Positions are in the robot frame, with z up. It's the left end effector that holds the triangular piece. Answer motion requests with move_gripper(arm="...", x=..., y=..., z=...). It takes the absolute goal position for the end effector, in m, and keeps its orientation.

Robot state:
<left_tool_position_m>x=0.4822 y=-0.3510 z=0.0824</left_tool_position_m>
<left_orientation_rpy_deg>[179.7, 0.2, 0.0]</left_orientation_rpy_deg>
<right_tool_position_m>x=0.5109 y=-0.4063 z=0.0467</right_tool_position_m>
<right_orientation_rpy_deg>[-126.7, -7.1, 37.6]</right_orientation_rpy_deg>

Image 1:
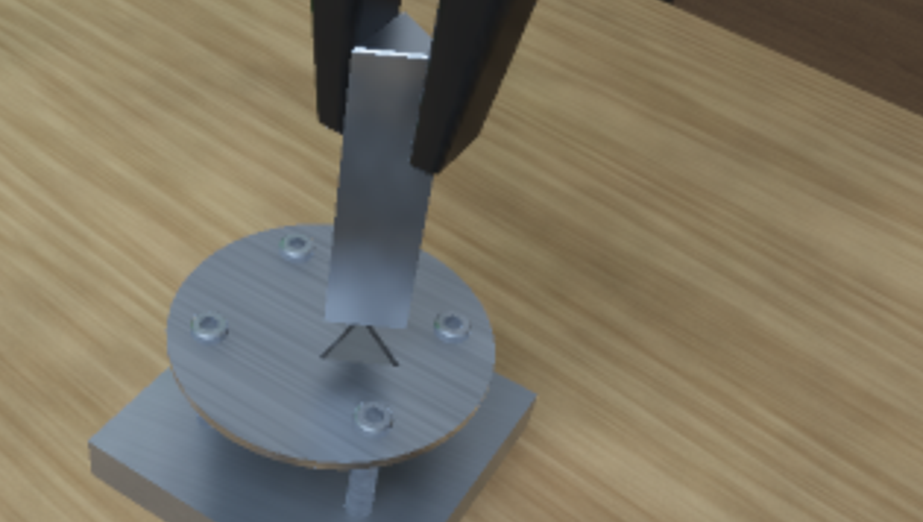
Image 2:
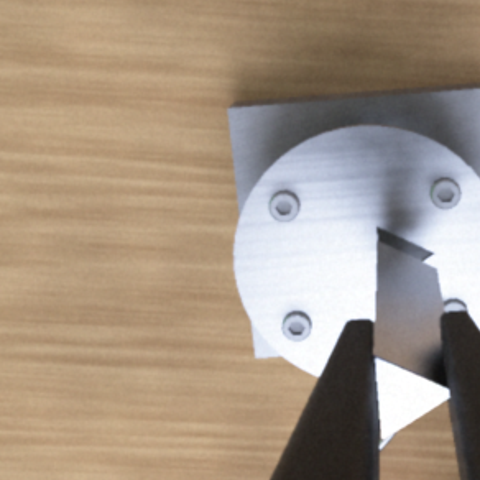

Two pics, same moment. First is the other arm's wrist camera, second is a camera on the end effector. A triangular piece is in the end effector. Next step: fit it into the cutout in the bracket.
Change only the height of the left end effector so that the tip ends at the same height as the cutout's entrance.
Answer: move_gripper(arm="left", x=0.4822, y=-0.3510, z=0.0733)
